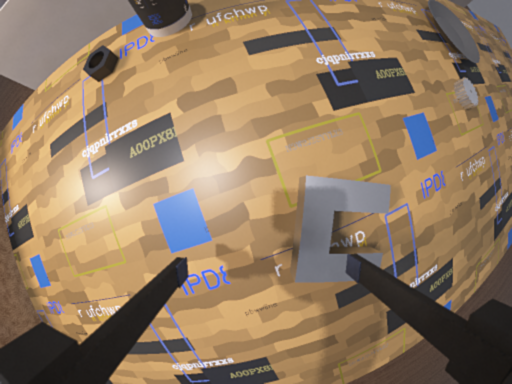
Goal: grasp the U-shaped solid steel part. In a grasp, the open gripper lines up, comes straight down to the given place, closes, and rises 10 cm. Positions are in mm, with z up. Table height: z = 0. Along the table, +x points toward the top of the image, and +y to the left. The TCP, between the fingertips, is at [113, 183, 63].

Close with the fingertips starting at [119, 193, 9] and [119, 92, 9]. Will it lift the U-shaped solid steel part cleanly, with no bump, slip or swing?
Yes.
